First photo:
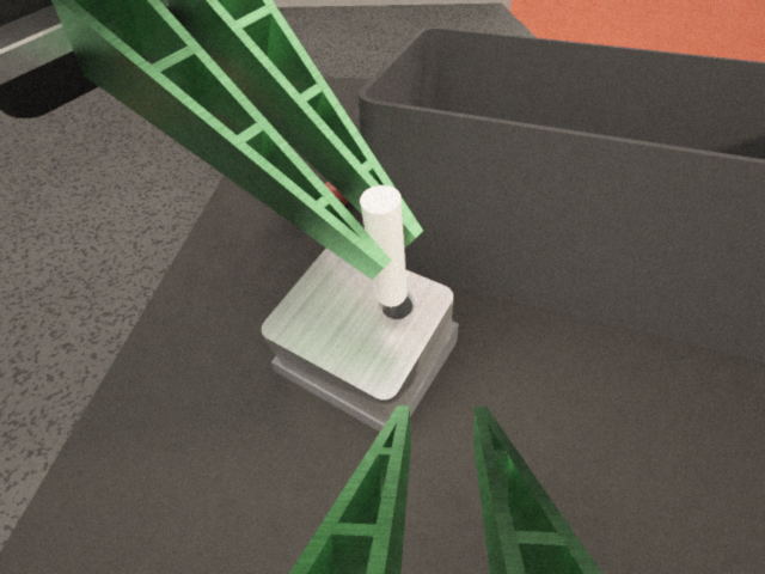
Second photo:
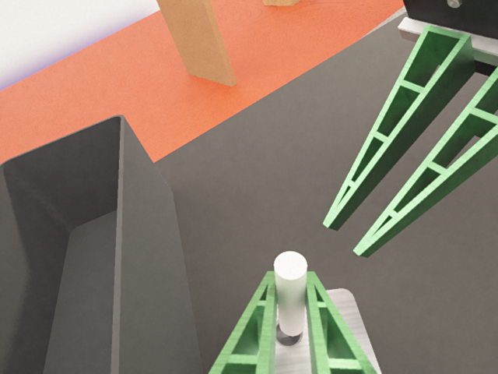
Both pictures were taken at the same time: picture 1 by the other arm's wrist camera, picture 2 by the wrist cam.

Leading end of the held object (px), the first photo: (391, 294)
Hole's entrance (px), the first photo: (396, 304)
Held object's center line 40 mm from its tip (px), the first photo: (380, 200)
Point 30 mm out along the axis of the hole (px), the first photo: (389, 244)
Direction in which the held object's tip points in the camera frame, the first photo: [0.08, 0.59, 0.81]
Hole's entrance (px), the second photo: (287, 331)
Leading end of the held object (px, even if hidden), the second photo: (291, 324)
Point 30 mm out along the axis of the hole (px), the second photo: (286, 294)
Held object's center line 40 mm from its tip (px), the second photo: (290, 265)
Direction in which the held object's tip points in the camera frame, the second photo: [0.10, 0.74, 0.67]
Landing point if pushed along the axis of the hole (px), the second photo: (291, 332)
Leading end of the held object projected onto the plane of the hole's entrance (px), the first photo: (393, 307)
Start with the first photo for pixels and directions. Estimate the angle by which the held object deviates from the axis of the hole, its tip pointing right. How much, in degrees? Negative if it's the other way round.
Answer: -0.6
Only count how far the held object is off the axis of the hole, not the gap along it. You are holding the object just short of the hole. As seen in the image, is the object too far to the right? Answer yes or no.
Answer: No
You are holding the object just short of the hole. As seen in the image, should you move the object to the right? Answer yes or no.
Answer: Yes
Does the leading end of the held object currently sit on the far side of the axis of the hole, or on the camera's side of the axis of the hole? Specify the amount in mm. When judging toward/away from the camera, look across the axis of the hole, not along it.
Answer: Camera's side, 1.0 mm
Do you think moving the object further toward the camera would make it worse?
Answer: Yes
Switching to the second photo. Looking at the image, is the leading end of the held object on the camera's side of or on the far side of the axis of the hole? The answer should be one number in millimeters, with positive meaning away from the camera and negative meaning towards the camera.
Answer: -0.2
